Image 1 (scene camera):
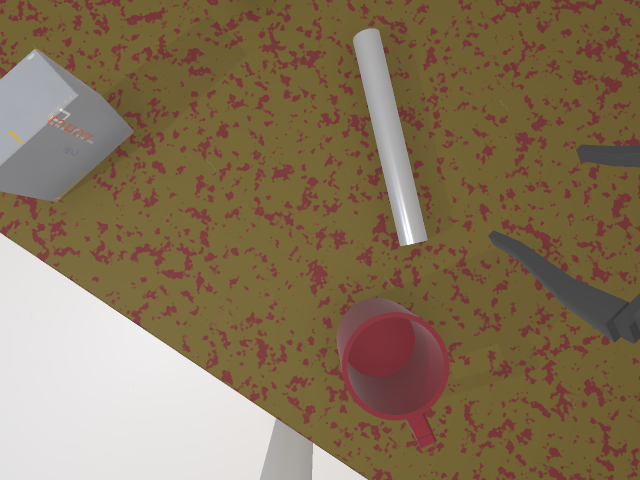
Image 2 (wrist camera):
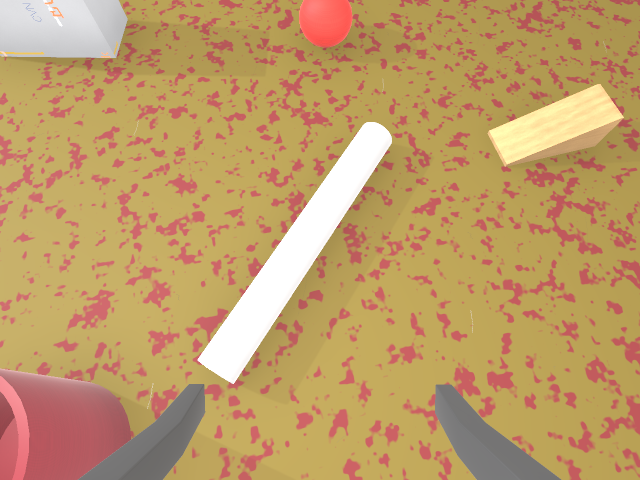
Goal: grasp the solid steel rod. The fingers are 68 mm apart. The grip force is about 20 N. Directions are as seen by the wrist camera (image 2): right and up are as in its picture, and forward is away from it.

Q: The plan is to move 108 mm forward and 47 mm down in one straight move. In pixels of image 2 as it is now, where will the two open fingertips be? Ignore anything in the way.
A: [259, 407] and [380, 407]

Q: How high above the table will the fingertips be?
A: -15 mm

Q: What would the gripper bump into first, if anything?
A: The table

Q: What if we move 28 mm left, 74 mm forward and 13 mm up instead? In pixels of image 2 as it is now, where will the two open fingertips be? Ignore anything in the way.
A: [191, 310] and [333, 310]

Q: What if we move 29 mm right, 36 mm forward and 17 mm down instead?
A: [307, 405] and [484, 405]
